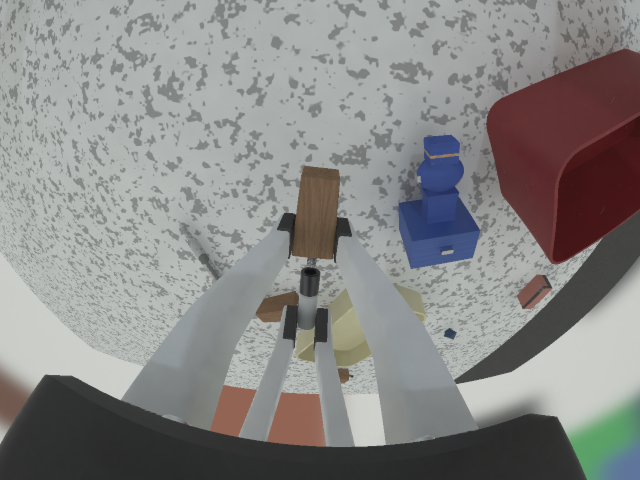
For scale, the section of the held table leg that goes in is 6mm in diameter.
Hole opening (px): (310, 271)
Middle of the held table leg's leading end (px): (311, 264)
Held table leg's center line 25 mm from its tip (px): (314, 229)
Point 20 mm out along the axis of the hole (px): (313, 241)
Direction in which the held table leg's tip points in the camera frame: [-0.10, 0.84, 0.53]
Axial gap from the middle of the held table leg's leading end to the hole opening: 3 mm
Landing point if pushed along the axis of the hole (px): (310, 268)
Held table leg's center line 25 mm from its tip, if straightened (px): (314, 226)
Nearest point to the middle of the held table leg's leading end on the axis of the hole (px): (311, 267)
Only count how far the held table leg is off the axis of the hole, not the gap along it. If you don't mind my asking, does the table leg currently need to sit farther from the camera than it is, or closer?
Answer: closer
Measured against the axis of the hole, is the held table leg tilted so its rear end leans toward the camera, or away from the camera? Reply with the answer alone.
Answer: Toward
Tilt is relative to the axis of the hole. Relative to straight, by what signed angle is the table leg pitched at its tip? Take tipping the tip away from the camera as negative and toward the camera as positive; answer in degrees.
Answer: -11°
